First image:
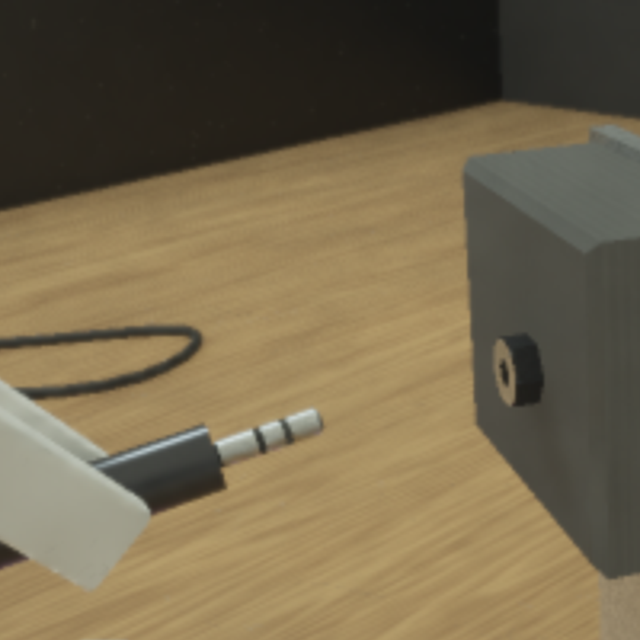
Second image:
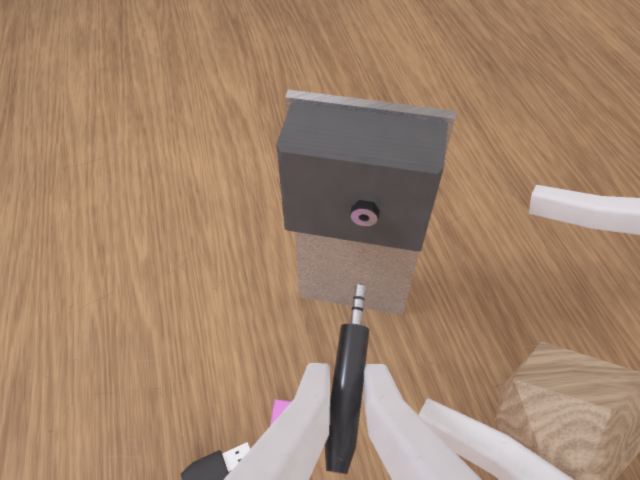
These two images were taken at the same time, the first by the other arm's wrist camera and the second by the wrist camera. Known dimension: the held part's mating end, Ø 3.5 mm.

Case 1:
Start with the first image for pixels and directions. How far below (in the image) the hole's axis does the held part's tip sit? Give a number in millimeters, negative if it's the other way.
2.3

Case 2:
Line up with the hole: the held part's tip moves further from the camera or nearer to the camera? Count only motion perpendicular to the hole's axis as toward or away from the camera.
further

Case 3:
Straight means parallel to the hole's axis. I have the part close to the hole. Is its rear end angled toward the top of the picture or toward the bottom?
Bottom
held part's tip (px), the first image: (321, 419)
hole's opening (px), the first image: (504, 372)
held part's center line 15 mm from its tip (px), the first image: (207, 459)
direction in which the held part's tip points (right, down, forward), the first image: [0.91, -0.31, 0.27]
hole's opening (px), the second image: (364, 217)
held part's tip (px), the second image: (360, 285)
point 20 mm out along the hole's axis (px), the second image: (354, 266)
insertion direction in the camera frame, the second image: [0.20, -0.80, 0.57]
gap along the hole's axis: 25.9 mm
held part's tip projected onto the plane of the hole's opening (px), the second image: (372, 221)
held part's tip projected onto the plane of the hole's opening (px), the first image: (512, 388)
